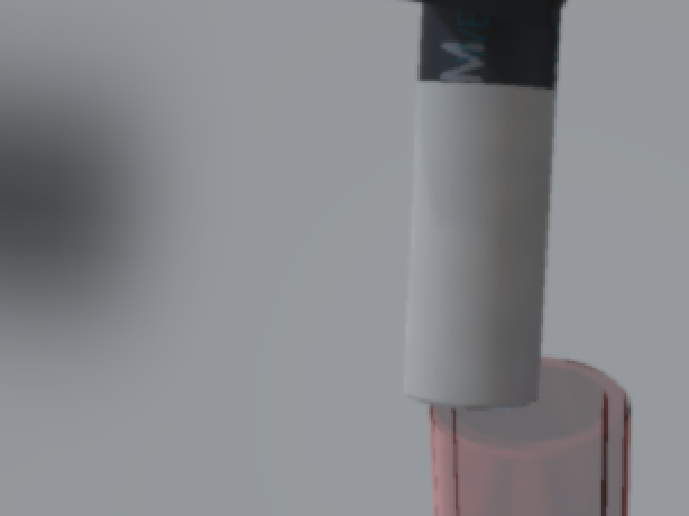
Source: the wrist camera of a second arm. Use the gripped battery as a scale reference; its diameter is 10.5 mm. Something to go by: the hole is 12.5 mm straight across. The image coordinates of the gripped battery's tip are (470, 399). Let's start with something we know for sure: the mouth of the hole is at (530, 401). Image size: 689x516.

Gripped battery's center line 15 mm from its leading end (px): (480, 206)
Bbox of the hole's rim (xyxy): [452, 364, 608, 441]
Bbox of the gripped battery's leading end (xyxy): [406, 388, 535, 410]
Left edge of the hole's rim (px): (452, 402)
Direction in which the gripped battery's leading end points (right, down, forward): [-0.06, 0.99, 0.16]
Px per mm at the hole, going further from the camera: 6.2
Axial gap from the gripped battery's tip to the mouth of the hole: 1.8 mm
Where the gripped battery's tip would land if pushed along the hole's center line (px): (471, 419)

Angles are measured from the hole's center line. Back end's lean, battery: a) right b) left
a

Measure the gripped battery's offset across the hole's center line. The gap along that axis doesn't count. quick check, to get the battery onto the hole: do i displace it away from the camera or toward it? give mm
away from the camera, 2.7 mm

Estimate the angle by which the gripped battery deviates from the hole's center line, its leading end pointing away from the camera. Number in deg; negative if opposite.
-20

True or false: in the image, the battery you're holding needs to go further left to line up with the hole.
False

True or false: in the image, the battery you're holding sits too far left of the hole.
True
